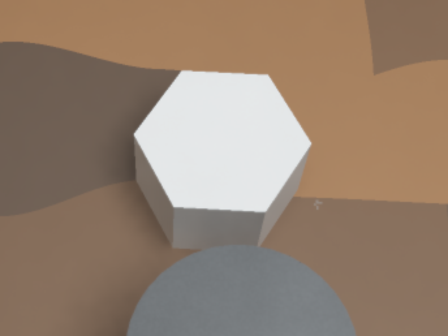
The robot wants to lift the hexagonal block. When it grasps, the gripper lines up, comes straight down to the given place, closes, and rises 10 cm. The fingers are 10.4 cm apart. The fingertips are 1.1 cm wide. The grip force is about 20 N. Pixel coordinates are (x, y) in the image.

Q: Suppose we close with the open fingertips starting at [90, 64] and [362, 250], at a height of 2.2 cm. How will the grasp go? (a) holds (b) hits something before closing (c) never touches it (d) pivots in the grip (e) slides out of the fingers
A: a
